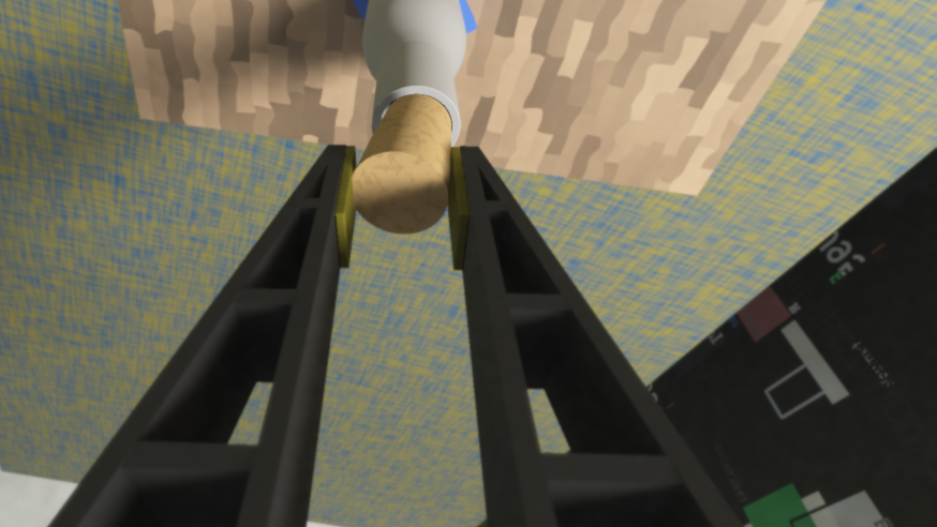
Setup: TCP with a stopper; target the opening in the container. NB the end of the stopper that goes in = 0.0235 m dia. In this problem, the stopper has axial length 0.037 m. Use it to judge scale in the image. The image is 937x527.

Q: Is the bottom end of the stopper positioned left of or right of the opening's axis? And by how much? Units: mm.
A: 1 mm right
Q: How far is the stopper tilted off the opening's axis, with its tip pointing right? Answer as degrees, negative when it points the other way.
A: 8
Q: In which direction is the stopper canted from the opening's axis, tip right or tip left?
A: Right
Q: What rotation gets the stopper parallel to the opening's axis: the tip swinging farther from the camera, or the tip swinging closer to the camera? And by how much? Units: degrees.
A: 2 degrees closer
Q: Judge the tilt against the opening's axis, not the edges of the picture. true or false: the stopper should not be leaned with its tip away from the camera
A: true
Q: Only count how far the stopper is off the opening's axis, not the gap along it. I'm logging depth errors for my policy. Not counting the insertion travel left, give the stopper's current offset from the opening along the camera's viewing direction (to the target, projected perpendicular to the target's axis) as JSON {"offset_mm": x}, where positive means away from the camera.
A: {"offset_mm": -6}
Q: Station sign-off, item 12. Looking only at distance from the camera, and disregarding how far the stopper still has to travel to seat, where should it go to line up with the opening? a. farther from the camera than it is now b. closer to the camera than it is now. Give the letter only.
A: a
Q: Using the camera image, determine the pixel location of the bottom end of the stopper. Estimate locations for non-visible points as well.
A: (417, 126)
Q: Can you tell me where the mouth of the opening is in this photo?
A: (415, 127)
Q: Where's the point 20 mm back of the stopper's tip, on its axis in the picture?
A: (408, 159)
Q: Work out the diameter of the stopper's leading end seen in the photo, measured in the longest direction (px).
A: 68
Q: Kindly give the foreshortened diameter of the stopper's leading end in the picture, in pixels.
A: 61
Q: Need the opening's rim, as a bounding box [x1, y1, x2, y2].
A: [379, 94, 452, 158]
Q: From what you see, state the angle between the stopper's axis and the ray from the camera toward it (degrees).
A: 28
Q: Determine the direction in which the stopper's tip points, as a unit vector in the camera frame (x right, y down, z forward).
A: [0.17, -0.61, 0.77]
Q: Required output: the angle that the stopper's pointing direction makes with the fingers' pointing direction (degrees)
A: 8
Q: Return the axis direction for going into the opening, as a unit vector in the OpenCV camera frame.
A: [0.03, -0.64, 0.76]
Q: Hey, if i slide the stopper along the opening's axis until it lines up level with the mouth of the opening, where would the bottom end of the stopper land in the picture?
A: (417, 111)
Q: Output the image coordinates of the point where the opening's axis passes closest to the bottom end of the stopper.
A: (416, 142)
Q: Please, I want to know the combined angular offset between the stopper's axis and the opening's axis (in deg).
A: 8
